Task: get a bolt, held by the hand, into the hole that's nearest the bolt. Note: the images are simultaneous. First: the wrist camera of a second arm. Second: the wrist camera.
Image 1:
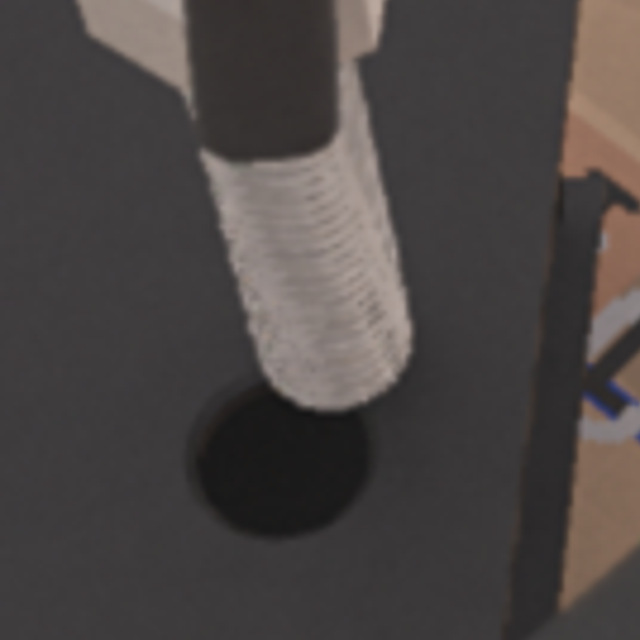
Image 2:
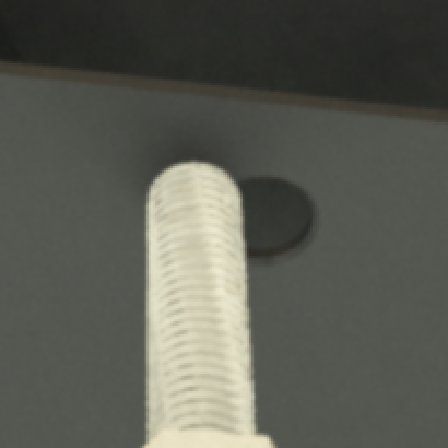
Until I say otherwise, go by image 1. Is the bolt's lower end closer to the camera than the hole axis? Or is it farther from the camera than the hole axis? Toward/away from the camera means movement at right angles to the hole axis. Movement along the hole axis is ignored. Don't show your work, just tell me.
Farther

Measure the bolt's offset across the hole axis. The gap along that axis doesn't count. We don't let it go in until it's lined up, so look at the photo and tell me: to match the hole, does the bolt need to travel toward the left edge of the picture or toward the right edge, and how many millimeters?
Toward the left edge, 6.1 mm

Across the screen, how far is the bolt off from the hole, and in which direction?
6.1 mm to the right
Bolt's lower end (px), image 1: (336, 344)
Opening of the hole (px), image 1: (281, 451)
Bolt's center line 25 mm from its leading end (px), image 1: (296, 182)
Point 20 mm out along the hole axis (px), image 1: (246, 329)
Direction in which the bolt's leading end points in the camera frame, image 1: [0.02, 0.51, 0.86]
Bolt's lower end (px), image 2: (193, 198)
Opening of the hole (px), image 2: (262, 222)
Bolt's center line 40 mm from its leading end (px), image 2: (201, 414)
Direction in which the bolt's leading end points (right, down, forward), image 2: [-0.07, -0.64, 0.77]
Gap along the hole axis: 0.1 mm
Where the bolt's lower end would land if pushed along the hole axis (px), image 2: (193, 197)
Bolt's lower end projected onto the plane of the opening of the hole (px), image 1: (336, 345)
